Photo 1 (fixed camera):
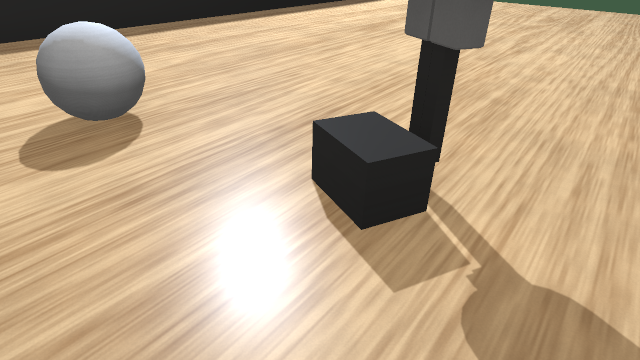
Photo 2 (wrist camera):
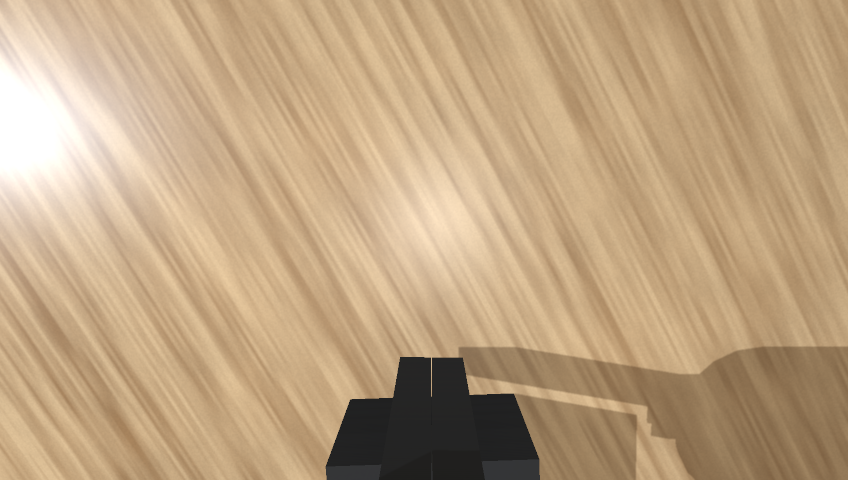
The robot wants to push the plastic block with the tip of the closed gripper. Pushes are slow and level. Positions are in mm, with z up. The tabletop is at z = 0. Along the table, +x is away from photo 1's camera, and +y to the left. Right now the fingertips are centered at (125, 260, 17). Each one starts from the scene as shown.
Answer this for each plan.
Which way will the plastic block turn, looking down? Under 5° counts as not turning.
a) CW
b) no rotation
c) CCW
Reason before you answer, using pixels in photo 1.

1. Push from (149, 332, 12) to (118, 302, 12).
Center of mass: (368, 165)
Path: (297, 143) to (349, 167)
The line of the push goes through the center of mass.
That leaves almost no lever to turn it.
Answer: b

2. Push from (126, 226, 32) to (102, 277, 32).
Center of mass: (368, 165)
Path: (484, 131) to (402, 147)
Looking along the push, its line passes 12 mm left of the center of mass.
Pushing on the left turns it clockwise.
Answer: a

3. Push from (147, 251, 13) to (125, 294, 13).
Center of mass: (368, 165)
Path: (427, 146) to (362, 159)
Looking along the push, its line passes 15 mm right of the center of mass.
Pushing on the right turns it counterclockwise.
Answer: c

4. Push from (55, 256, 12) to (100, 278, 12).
Center of mass: (368, 165)
Path: (463, 237) to (395, 184)
Looking along the push, its line passes 8 mm right of the center of mass.
Pushing on the right turns it counterclockwise.
Answer: c

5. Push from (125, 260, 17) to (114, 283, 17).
Center of mass: (368, 165)
Path: (422, 156) to (384, 163)
Looking along the push, its line passes 1 mm right of the center of mass.
That leaves almost no lever to turn it.
Answer: b

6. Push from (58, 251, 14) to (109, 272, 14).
Center of mass: (368, 165)
Path: (472, 227) to (404, 172)
Looking along the push, its line passes 19 mm right of the center of mass.
Pushing on the right turns it counterclockwise.
Answer: c

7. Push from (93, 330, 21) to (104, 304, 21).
Center of mass: (368, 165)
Path: (297, 171) to (348, 163)
Looking along the push, its line passes 1 mm right of the center of mass.
That leaves almost no lever to turn it.
Answer: b

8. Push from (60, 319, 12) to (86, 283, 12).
Center of mass: (368, 165)
Path: (318, 226) to (389, 197)
Looking along the push, its line passes 23 mm right of the center of mass.
Pushing on the right turns it counterclockwise.
Answer: c
